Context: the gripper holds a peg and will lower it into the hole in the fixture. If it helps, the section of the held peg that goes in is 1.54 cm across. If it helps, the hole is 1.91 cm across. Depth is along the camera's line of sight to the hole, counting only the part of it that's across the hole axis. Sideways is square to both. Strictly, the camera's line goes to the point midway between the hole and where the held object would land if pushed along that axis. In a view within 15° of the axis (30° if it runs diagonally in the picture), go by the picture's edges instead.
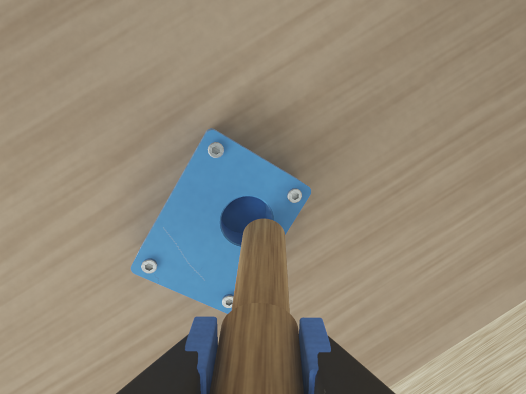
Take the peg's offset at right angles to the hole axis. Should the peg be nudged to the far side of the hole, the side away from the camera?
No
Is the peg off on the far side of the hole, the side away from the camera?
Yes
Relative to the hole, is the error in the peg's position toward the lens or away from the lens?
Away from the lens
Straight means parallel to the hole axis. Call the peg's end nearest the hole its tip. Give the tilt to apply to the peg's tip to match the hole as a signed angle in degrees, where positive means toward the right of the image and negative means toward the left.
-15°
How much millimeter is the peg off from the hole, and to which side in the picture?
3.4 mm to the right
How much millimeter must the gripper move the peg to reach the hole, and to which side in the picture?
3.4 mm to the left
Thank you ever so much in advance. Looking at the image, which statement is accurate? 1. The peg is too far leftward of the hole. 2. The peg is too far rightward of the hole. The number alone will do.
2
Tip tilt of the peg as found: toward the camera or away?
As found, the tip is tilted 8° toward the camera.
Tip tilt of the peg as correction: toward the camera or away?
As correction, the tip should be tilted 8° away from the camera.
